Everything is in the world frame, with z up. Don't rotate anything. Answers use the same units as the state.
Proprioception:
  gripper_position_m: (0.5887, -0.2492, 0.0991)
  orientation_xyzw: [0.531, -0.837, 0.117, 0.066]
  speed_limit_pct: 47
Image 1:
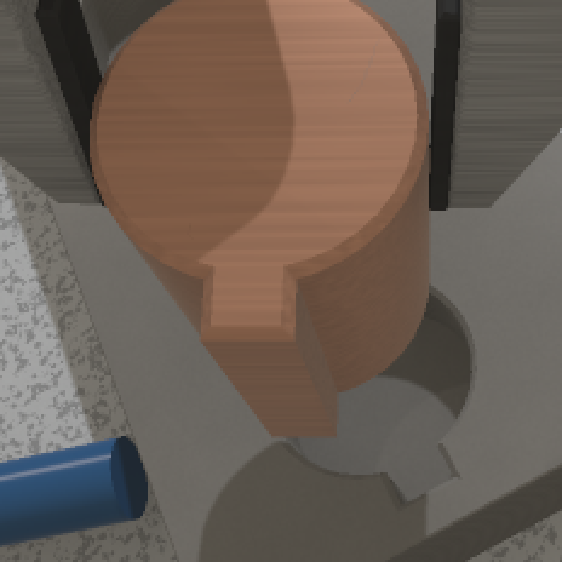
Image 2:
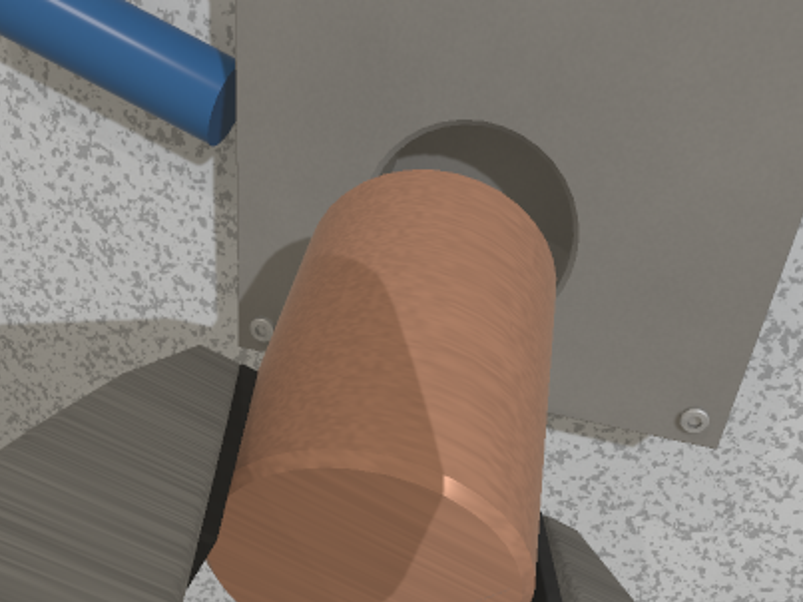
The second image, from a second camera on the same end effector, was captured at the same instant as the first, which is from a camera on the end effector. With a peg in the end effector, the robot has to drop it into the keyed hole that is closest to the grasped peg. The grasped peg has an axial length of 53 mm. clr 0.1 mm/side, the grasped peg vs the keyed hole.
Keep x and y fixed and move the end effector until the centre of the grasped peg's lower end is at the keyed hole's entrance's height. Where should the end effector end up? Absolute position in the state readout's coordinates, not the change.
(0.5887, -0.2492, 0.0707)
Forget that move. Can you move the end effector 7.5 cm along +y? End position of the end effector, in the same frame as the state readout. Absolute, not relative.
(0.5887, -0.1742, 0.0991)
